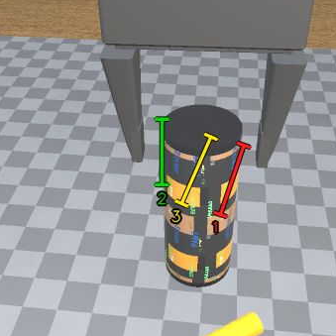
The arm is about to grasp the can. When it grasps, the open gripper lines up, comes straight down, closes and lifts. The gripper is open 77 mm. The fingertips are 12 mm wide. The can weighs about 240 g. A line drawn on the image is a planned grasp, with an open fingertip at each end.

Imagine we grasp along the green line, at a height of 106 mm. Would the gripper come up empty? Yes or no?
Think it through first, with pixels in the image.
Open fingertips: (162, 119) and (161, 184)
Way in: clear.
The fingers overlap it by 28 mm from their tips.
They only catch its edge, so the first finger pushes it aside.
Answer: Yes
